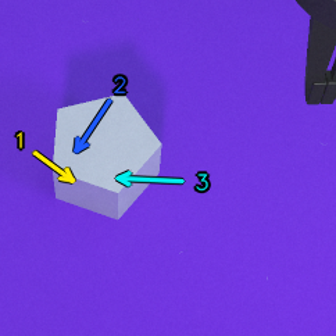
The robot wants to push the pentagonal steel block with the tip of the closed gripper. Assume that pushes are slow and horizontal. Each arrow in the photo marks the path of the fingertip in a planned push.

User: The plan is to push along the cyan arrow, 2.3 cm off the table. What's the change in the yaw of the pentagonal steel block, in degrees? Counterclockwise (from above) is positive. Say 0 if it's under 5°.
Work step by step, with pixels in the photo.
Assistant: The push goes from (182, 181) to (118, 178).
In the photo, it goes mostly left.
The center of mass is at (103, 156).
The push's line passes below the center of mass.
Pushing left, below the center of mass, turns it clockwise.
Answer: -23
